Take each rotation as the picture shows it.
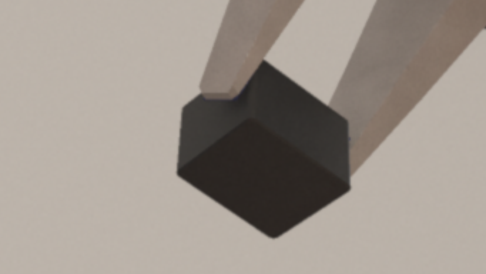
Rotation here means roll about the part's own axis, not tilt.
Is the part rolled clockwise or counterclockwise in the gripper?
Counterclockwise
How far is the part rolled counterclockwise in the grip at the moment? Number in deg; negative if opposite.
18
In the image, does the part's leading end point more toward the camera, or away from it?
Toward
